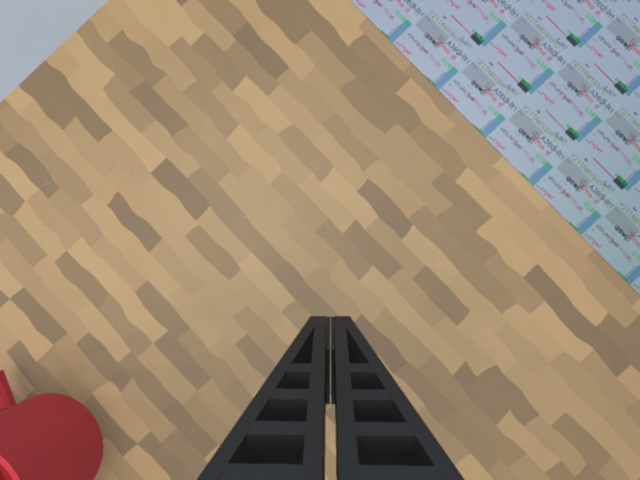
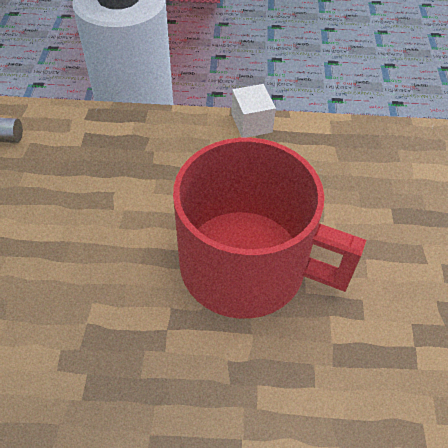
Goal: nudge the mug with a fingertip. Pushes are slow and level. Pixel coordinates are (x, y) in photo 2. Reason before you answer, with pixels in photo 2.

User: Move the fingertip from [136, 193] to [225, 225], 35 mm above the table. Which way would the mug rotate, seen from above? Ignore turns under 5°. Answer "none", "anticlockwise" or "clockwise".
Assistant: Center of mass: [252, 239]
Looking along the push, its line passes 1 mm right of the center of mass.
That leaves almost no lever to turn it.
Answer: none
